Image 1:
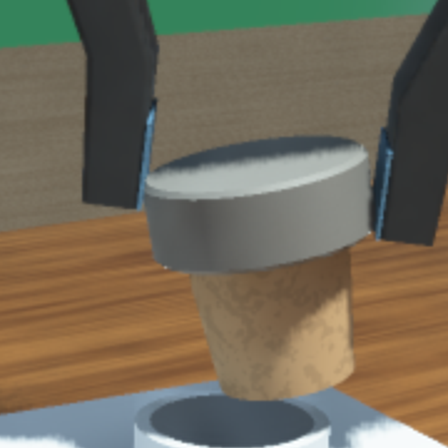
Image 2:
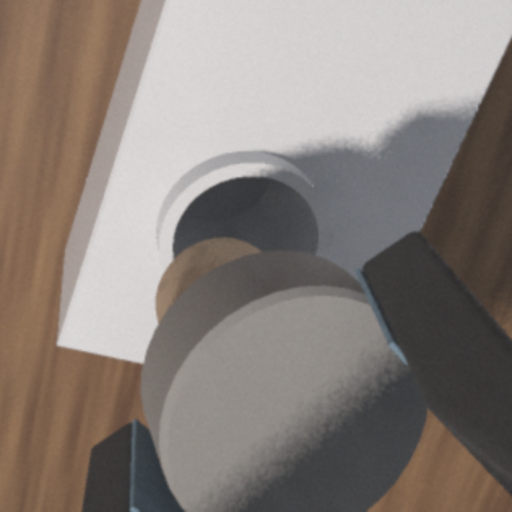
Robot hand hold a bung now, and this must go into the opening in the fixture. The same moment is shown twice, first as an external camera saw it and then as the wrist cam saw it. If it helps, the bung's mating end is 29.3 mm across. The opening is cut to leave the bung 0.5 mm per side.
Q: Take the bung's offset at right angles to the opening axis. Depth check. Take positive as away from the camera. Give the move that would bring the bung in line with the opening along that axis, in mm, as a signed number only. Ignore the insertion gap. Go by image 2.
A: -4.2
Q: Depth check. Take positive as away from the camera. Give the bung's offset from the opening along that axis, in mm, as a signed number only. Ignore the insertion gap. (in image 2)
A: +4.2
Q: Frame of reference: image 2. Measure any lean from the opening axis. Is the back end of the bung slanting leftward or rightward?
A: It slants rightward.
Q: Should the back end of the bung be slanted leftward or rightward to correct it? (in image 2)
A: It should be slanted leftward.
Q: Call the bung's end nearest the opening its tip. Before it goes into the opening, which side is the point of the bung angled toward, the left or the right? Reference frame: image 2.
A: It's angled toward the left.
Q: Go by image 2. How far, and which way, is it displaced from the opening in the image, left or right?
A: 8.9 mm left
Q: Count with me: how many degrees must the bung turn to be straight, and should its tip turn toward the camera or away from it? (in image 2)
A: 4 degrees, toward the camera.
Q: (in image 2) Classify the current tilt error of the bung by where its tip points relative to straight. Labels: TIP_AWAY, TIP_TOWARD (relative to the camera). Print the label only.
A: TIP_AWAY
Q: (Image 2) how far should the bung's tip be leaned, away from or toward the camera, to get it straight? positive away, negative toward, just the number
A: -4°
